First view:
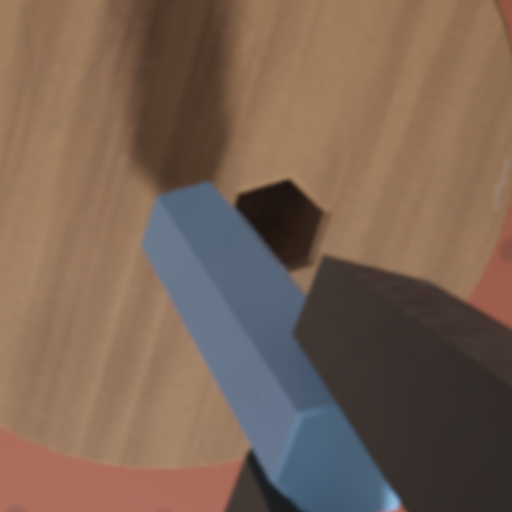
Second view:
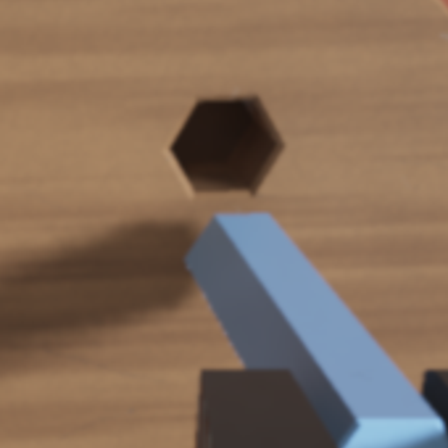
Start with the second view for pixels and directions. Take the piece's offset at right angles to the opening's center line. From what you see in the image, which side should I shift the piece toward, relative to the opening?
The left

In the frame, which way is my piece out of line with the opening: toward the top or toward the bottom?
bottom

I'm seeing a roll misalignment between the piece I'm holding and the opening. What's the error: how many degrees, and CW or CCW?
2° CW

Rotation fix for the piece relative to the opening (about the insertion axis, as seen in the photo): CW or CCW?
CCW

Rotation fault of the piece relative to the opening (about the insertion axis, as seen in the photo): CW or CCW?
CW
